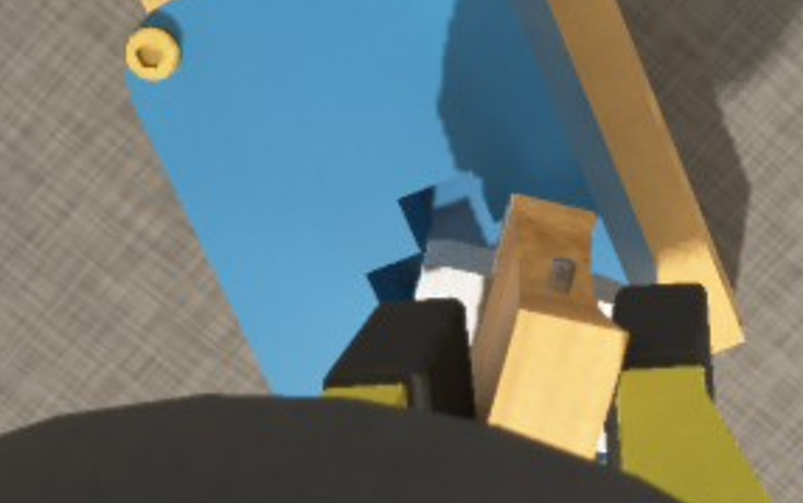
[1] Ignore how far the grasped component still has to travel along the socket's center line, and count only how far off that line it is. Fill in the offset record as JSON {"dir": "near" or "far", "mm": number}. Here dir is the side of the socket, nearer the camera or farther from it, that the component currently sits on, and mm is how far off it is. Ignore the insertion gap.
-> {"dir": "near", "mm": 4}
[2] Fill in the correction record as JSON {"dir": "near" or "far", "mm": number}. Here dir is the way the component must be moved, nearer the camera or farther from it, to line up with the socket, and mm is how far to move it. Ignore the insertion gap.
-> {"dir": "far", "mm": 4}
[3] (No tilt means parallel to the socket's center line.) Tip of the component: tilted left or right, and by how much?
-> Left by 5°
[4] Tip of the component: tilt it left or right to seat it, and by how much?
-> Right by 5°
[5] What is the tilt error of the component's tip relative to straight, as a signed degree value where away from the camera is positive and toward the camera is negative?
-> +4°
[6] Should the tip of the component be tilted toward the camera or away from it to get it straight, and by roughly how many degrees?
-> Toward the camera, 4°
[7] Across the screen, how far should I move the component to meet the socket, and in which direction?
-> 6 mm to the left
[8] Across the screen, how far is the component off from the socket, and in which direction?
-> 6 mm to the right
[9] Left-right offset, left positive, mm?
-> -6 mm
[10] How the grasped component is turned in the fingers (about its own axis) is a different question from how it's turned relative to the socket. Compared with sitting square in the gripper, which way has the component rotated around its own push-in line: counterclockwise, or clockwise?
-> It has rotated clockwise, by 20 degrees.
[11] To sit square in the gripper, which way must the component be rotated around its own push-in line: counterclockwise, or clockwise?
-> It must be rotated counterclockwise, by 20 degrees.
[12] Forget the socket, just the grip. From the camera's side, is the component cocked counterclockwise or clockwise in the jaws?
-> clockwise
